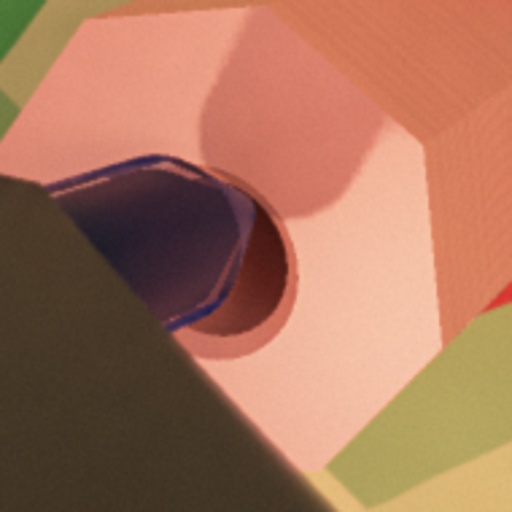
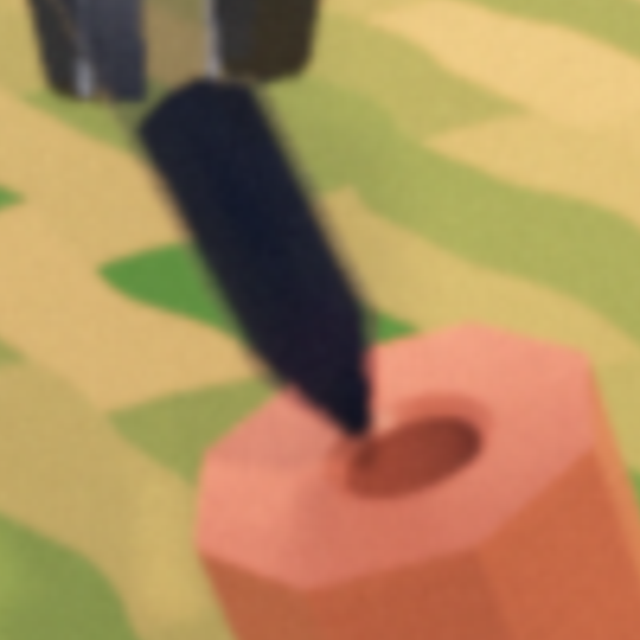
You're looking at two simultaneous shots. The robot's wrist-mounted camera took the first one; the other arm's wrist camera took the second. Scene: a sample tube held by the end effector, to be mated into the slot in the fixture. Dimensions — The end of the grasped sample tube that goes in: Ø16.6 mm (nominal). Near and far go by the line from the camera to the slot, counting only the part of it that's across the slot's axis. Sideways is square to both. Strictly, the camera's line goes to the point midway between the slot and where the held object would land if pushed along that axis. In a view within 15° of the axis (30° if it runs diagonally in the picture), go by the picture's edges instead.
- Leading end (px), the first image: (237, 212)
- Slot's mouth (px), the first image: (201, 263)
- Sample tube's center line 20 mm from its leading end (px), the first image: (134, 251)
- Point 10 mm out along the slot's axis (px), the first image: (157, 293)
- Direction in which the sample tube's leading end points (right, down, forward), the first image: [0.62, -0.21, 0.75]
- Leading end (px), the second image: (362, 432)
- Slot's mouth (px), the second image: (408, 445)
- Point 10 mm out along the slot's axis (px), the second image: (382, 376)
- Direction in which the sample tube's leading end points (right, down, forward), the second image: [0.33, 0.78, 0.53]
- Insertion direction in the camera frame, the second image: [0.24, 0.83, 0.50]
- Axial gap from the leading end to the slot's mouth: 0 mm
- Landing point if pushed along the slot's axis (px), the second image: (363, 434)
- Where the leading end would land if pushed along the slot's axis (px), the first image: (238, 211)

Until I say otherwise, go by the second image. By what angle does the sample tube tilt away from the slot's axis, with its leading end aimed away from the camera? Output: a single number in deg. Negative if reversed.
1.2

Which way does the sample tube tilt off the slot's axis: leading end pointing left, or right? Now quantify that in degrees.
Right, 5.8 degrees

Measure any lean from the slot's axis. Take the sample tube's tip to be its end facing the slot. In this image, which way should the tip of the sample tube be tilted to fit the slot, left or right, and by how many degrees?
Left, 5.8 degrees

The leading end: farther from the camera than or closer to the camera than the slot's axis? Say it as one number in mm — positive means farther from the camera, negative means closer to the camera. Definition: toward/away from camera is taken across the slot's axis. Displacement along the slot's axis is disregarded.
6

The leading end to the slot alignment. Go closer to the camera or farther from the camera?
Closer

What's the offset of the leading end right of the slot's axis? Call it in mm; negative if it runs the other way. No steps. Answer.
-5

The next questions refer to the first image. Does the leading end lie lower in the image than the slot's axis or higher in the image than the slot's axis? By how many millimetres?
Higher, 2 mm
